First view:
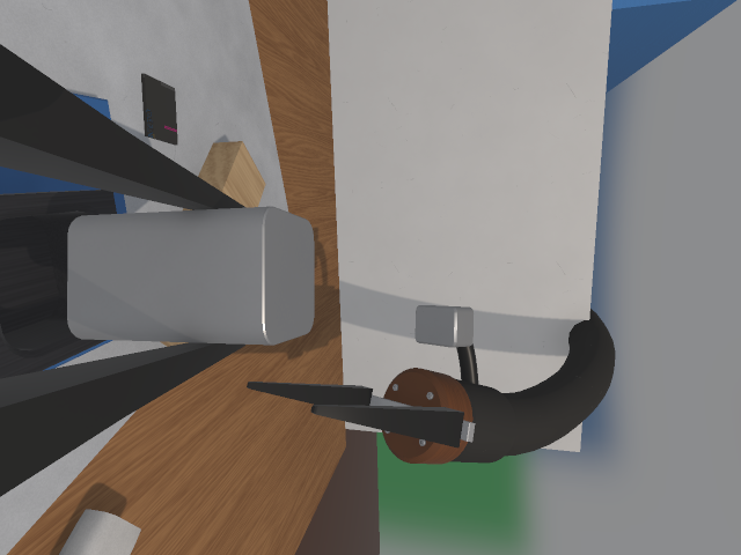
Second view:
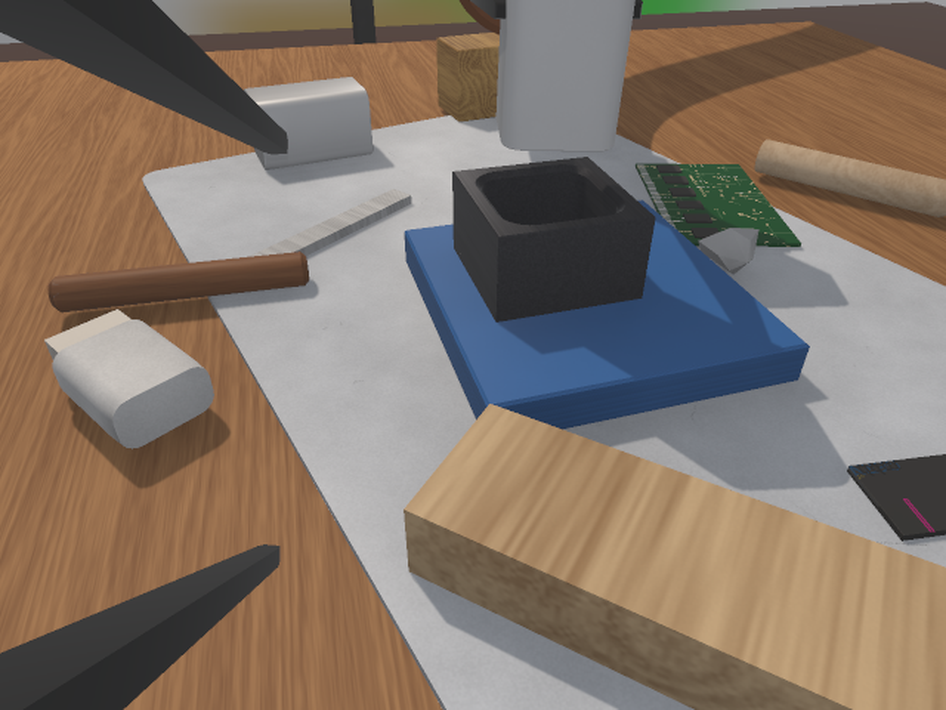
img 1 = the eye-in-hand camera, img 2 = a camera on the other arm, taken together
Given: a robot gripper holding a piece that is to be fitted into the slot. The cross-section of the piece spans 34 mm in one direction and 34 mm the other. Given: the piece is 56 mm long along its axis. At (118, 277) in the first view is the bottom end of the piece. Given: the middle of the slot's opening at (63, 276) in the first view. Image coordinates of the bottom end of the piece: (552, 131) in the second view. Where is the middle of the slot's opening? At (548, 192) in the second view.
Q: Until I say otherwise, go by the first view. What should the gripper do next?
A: Twist the piece 14° counterclockwise, as seen from its back end. Then slide it straight in.
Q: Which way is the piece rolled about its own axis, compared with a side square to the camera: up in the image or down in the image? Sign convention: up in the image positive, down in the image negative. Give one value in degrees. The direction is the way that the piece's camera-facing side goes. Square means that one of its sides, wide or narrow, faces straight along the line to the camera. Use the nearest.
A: 1
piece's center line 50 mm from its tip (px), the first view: (272, 276)
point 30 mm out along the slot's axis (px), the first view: (146, 278)
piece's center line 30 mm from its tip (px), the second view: (562, 28)
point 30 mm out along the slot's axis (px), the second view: (554, 99)
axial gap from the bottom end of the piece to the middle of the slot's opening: 20.2 mm
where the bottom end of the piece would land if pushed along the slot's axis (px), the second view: (548, 192)
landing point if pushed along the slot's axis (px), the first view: (63, 276)
